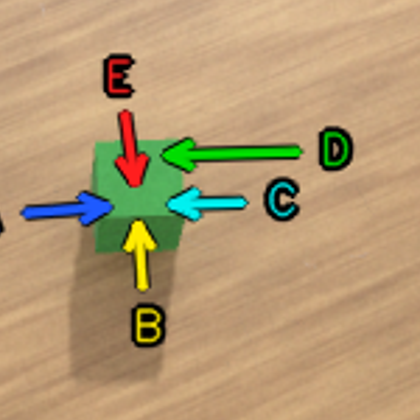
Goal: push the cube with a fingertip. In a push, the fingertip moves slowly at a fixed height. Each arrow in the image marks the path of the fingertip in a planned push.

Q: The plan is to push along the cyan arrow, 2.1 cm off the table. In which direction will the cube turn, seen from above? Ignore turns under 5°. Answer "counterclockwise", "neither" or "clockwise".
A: clockwise

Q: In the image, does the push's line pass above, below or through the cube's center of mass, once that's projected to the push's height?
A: Below it

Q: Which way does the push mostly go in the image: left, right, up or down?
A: left
